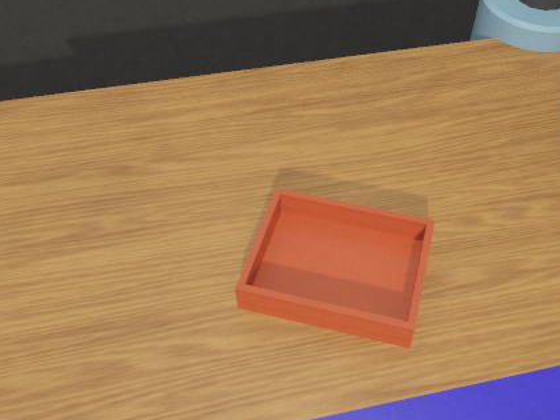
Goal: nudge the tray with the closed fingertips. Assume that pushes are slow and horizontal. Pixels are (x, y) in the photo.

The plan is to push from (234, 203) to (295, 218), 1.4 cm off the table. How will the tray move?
It slides, and turns clockwise by about 5° (seen from above).
